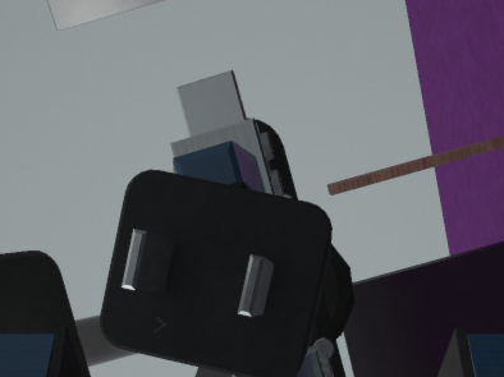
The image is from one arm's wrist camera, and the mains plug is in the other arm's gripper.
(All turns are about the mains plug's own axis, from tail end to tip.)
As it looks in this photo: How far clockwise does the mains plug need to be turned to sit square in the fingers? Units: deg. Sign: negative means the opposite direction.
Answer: -28
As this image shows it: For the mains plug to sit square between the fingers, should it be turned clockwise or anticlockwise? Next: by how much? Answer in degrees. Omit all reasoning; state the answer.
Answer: Anticlockwise, 28°
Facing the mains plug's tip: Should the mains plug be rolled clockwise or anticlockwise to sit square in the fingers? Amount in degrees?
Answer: Anticlockwise, 28°
